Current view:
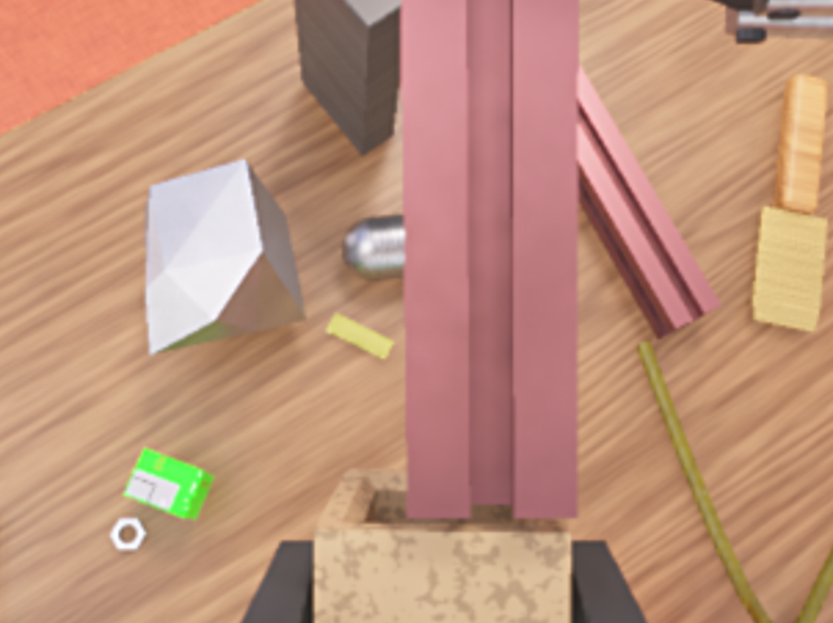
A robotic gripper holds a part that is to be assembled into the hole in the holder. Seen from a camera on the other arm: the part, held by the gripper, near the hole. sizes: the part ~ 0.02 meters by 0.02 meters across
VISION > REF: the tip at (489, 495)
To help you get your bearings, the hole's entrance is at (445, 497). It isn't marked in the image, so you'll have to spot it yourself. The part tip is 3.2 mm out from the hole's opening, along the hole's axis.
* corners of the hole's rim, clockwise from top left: (375, 476), (518, 478), (527, 520), (358, 518)
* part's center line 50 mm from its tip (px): (488, 100)
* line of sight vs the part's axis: 75°
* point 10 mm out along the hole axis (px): (445, 426)
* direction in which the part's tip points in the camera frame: [0.01, 1.00, 0.08]
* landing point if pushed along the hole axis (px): (489, 519)
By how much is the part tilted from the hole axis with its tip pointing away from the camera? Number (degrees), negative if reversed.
0
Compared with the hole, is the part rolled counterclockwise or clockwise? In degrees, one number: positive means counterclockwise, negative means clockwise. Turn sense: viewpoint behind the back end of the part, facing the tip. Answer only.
0
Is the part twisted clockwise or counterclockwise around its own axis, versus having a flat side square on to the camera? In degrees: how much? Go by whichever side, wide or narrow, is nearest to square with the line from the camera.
counterclockwise, 1°
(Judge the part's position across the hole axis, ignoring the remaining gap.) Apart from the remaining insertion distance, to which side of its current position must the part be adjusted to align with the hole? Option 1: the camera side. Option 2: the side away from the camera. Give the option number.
2
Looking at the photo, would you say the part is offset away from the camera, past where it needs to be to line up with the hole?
No
